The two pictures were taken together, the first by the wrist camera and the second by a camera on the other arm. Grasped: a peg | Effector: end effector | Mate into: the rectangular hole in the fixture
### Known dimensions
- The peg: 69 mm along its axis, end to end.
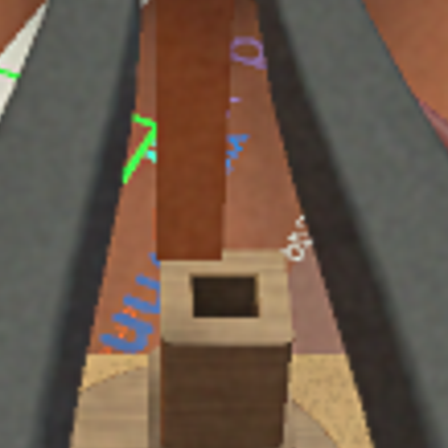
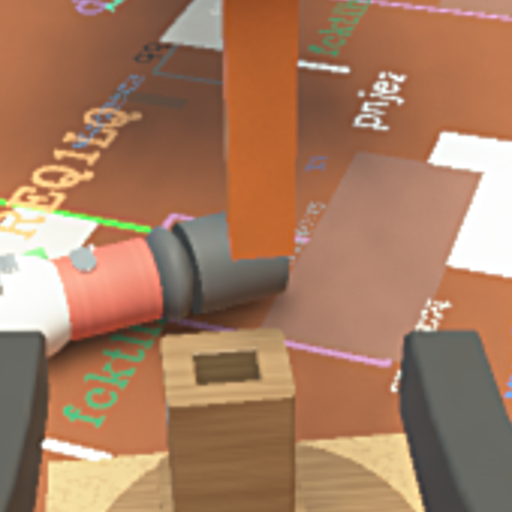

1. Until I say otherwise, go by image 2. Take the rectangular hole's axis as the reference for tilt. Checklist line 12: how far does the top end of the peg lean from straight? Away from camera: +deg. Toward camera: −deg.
-3°
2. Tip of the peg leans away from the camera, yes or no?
Yes
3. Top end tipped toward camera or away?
toward
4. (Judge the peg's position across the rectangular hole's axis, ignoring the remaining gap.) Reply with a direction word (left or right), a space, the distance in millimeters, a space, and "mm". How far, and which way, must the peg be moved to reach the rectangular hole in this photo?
left 5.3 mm
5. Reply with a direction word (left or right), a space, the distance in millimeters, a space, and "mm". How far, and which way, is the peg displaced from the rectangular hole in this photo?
right 5.3 mm
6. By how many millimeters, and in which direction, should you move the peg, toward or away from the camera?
5.8 mm toward the camera
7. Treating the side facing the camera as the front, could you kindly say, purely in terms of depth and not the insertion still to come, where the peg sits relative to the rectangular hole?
Behind it
